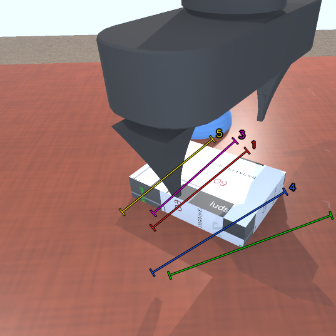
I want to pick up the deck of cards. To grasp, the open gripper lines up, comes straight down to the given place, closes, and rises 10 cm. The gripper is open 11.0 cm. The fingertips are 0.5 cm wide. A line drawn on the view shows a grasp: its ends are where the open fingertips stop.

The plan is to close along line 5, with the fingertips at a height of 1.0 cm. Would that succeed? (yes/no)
yes
